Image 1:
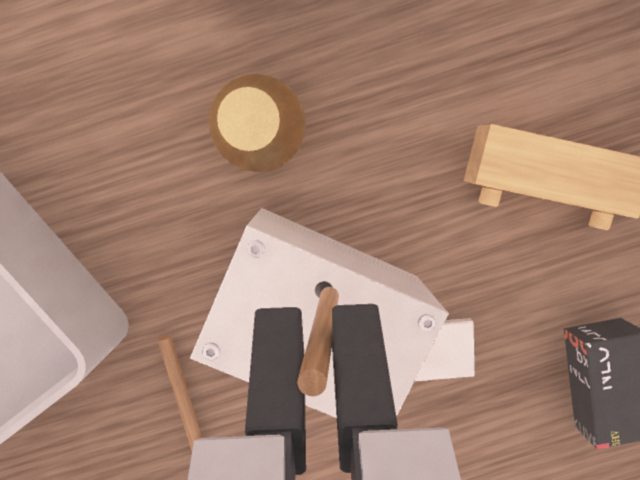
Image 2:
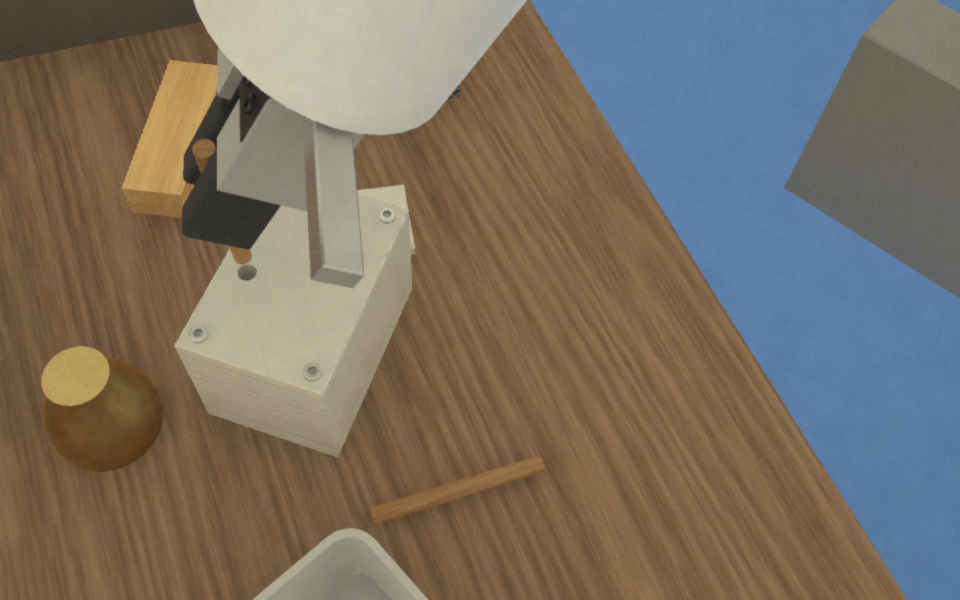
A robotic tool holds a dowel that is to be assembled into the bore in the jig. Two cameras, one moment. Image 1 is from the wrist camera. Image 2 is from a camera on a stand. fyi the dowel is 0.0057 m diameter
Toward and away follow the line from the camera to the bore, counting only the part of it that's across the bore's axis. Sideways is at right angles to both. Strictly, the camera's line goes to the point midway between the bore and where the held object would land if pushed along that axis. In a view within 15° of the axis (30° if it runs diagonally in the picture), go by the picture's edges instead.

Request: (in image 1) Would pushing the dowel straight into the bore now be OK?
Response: Not yet. Tilt the dowel's tail end 5° right, pivoting on its leading end. Shift the dowel 1.6 mm left. Then guide it straight in.
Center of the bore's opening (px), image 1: (324, 290)
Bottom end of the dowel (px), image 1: (329, 295)
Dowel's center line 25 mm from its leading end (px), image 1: (324, 323)
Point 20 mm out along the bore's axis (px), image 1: (325, 309)
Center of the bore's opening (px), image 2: (247, 272)
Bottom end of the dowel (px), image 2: (242, 256)
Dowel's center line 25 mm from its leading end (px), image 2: (228, 216)
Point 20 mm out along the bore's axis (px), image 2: (235, 236)
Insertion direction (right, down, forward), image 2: [-0.04, 0.50, 0.86]
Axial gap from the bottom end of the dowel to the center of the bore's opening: 6.9 mm
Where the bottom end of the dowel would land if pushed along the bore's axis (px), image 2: (246, 268)
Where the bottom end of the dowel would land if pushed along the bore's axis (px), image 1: (328, 289)

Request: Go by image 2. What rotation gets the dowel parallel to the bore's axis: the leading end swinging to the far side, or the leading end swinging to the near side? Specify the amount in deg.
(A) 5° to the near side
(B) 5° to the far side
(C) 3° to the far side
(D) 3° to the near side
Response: A
